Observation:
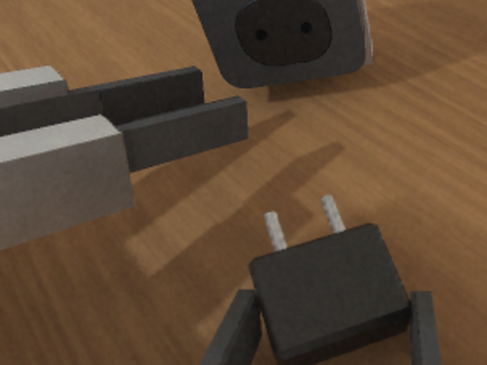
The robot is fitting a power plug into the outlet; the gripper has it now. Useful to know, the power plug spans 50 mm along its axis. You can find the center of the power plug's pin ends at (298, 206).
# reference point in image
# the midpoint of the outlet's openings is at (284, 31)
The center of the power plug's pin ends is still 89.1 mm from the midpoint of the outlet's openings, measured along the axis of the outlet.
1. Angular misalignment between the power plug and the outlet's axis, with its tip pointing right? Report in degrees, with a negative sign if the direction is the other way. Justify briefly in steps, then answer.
Tip at (298, 206)
30 mm back along its center line: (326, 285)
If it were straight, that would be at (293, 279)
The difference has a component of 35.1 px right
At about 3.41 px/mm, that's 35.1 / 3.41 = 10.3 mm
Its back end leans asin(10.3 / 30) = 20° that way, so its tip points left
=> -20

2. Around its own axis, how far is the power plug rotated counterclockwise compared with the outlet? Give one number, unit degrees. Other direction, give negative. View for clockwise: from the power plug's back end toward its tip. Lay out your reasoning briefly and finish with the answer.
Across its tip, its midline runs from (263, 216) to (332, 196)
Matched to the outlet, that would run from (264, 218) to (331, 193)
So it's rolled about 7° clockwise
=> -7

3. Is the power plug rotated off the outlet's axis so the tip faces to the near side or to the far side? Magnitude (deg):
9 degrees to the near side

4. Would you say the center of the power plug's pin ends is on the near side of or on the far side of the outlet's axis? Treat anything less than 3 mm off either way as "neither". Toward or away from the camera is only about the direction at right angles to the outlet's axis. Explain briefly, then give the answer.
Tip at (298, 206), outlet at (284, 31)
Gap along the axis ≈ 89.1 mm
Pushed straight in, it lands at (308, 59)
Its miss has a component of 23.7 px to the far side
Scale that way ≈ 2.11 px/mm
Offset = 23.7 / 2.11 = 11.2 mm
=> far side

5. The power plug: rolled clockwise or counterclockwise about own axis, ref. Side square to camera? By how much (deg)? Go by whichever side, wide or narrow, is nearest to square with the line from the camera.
6 degrees clockwise

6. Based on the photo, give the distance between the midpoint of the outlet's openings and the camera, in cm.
25.7 cm
